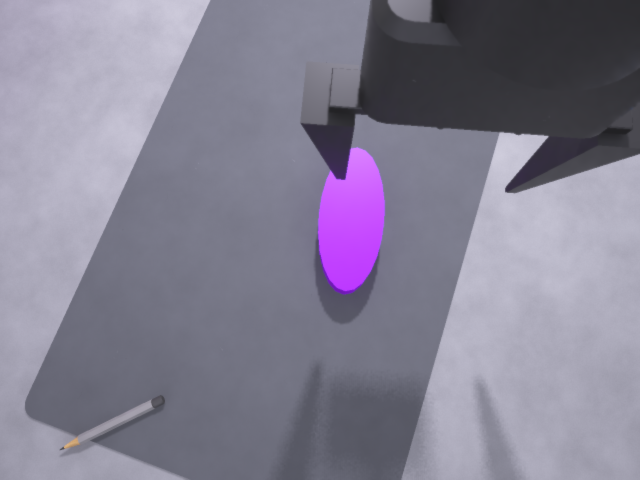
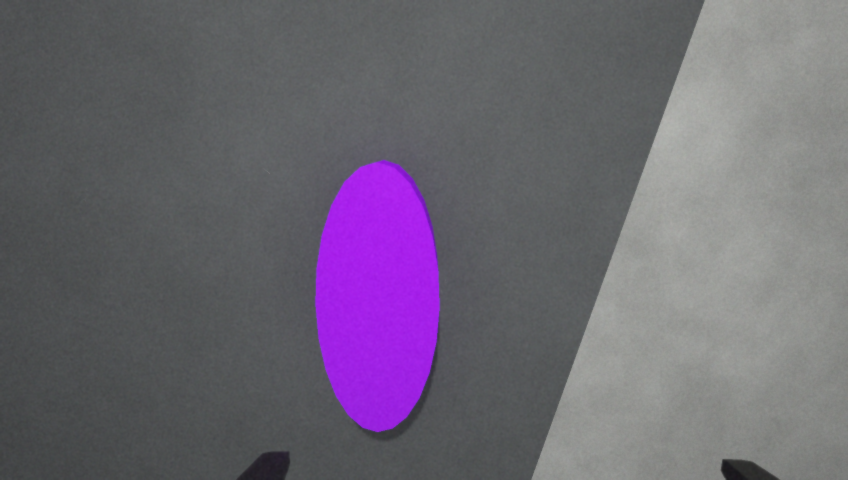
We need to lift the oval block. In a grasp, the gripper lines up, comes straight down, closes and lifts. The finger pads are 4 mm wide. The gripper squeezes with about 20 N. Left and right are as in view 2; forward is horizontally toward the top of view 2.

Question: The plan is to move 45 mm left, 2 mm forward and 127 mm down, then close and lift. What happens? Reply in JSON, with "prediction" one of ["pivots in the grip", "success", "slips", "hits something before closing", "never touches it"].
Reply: {"prediction": "success"}

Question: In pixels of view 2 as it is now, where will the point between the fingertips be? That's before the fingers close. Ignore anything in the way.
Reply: [381, 291]

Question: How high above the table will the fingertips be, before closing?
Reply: 8 mm
